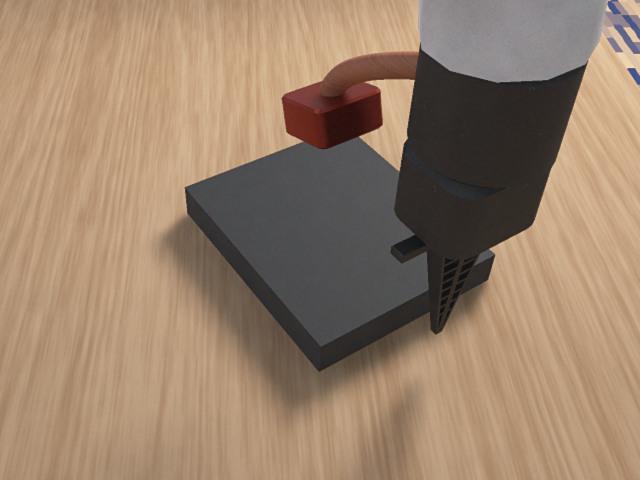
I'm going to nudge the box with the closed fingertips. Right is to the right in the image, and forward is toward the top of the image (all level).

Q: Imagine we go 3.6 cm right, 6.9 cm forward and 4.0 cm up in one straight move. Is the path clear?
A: Yes
